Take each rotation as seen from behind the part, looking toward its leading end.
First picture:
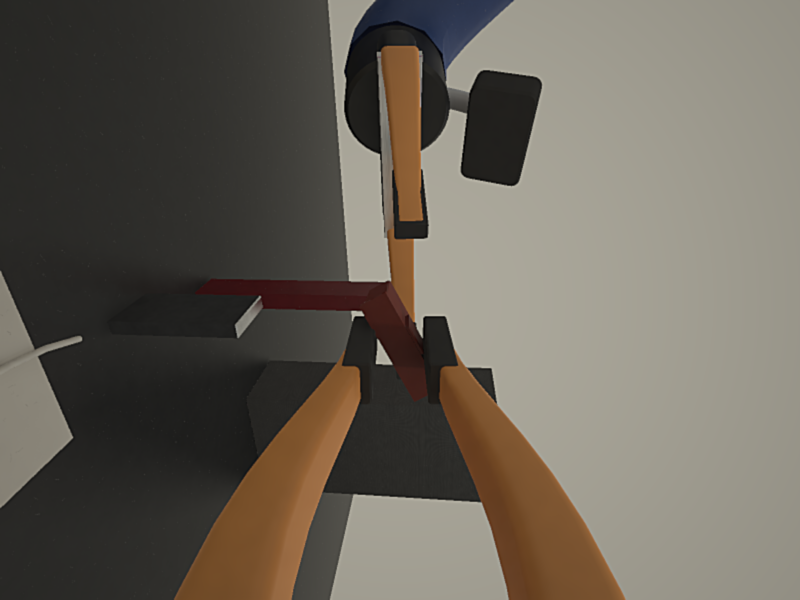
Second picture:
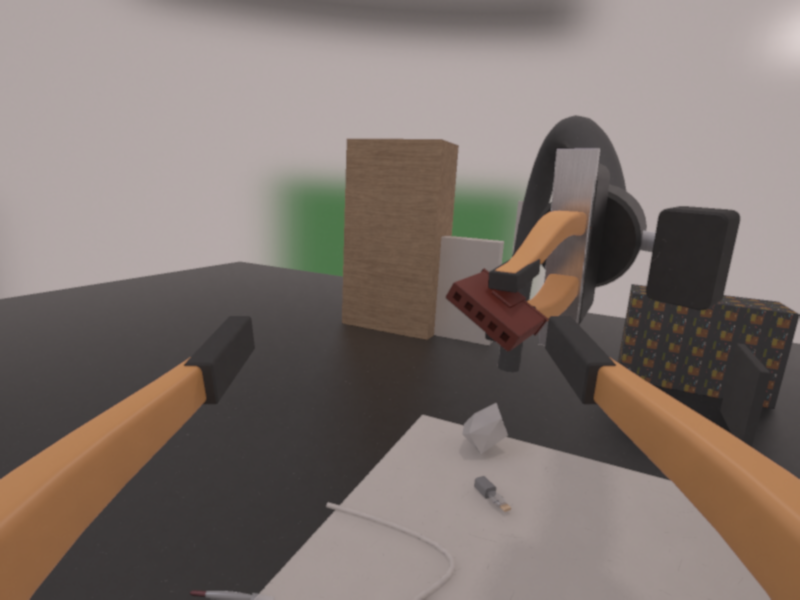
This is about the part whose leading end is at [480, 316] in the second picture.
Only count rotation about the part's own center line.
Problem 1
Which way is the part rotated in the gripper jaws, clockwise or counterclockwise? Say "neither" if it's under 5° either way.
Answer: counterclockwise

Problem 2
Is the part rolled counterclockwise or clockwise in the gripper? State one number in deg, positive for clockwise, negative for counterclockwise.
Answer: -29
